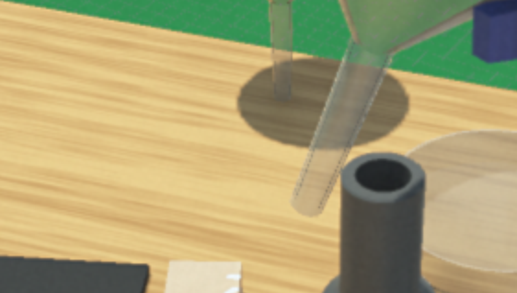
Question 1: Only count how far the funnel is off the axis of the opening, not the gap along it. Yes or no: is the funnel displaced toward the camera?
Yes
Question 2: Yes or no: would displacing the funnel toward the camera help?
No
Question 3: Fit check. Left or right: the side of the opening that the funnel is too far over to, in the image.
Left
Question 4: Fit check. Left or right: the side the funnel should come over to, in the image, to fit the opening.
Right
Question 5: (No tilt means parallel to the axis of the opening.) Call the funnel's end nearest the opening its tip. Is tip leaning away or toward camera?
away
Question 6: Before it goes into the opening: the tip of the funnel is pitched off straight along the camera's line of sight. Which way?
Away from the lens
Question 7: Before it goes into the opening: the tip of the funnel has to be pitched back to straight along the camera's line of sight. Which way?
Toward the lens
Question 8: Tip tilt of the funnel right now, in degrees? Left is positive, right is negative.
+18°
